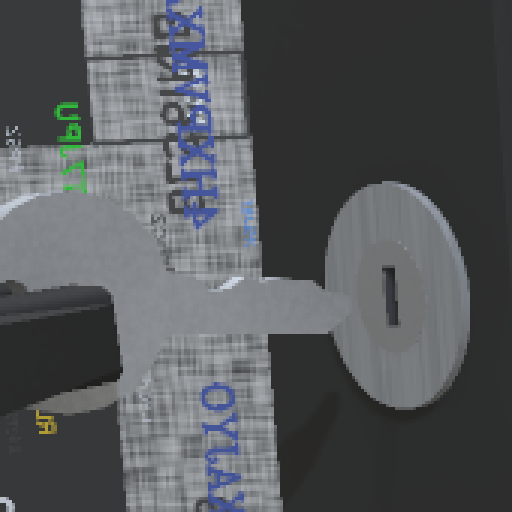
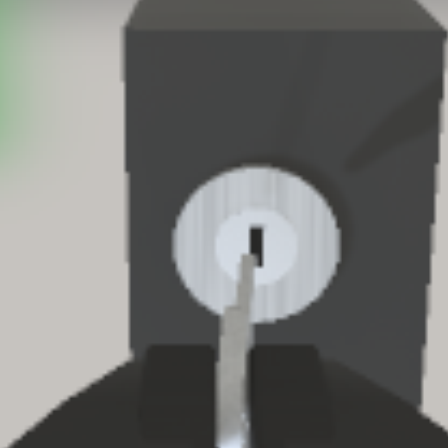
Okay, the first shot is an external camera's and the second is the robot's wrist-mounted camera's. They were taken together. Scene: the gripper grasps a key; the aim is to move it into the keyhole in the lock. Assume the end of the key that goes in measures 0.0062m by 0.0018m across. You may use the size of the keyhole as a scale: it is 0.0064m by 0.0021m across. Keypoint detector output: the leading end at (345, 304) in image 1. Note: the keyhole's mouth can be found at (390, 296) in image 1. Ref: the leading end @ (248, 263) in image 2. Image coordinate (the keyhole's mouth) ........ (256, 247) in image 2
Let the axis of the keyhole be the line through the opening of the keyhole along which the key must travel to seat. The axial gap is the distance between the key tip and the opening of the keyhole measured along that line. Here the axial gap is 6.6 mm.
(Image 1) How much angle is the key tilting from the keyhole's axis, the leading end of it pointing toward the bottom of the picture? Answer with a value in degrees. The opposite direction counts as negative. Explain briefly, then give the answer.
Leading end at (345, 304)
20 mm back along its center line: (178, 303)
If it were straight, that would be at (172, 326)
The difference has a component of 22.1 px toward the top of the picture
At about 10.31 px/mm, that's 22.1 / 10.31 = 2.1 mm
Its back end leans asin(2.1 / 20) = 6° that way, so its leading end points toward the bottom of the picture
Answer: 6
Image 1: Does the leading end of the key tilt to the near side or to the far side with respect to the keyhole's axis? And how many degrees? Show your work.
If it were straight, the key would be seen about 56° from end-on
It's seen about 52° from end-on
Its back end leans 56 - 52 = 4° to the near side, so its leading end points to the far side
Answer: 4° to the far side
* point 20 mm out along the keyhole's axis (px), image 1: (225, 317)
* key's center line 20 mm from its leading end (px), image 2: (240, 340)
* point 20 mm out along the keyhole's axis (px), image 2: (259, 302)
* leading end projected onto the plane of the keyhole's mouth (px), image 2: (248, 246)
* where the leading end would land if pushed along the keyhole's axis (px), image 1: (397, 297)
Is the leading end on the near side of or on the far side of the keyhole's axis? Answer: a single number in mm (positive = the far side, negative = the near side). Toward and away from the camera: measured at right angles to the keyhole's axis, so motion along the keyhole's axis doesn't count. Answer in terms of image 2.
-0.1
